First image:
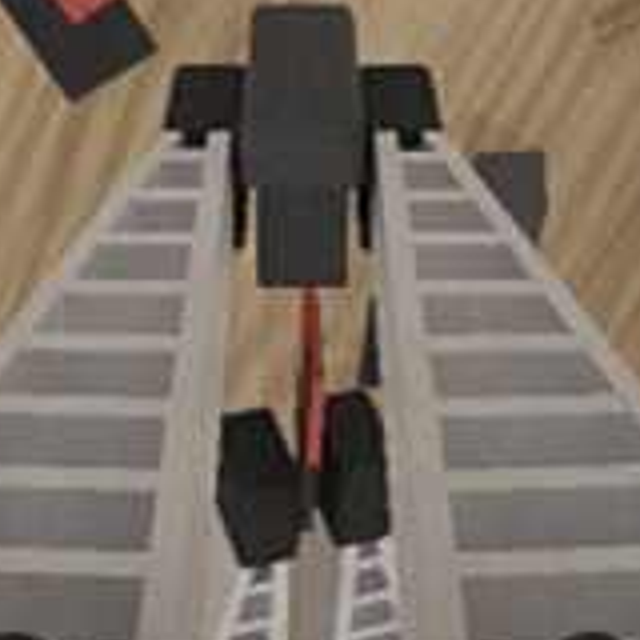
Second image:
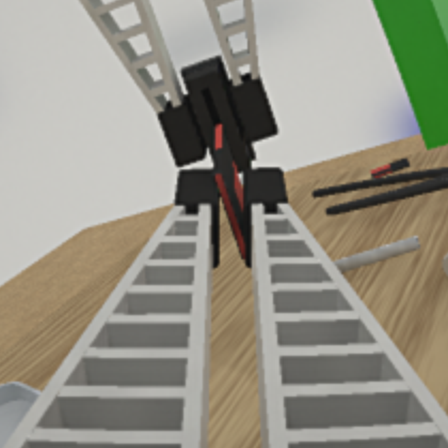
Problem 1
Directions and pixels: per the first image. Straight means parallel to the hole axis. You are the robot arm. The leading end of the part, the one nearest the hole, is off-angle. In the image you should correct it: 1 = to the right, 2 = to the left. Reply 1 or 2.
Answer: 2
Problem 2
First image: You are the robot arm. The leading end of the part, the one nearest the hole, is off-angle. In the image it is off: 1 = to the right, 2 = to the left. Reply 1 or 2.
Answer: 1
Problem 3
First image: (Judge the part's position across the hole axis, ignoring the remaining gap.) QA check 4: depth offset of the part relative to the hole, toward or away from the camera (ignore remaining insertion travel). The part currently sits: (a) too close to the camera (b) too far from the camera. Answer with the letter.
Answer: b
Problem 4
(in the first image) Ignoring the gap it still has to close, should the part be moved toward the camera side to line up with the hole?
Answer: Yes
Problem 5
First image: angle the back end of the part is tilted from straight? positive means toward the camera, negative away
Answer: -8°
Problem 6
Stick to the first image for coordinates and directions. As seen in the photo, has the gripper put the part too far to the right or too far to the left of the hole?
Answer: It has put it too far to the right.
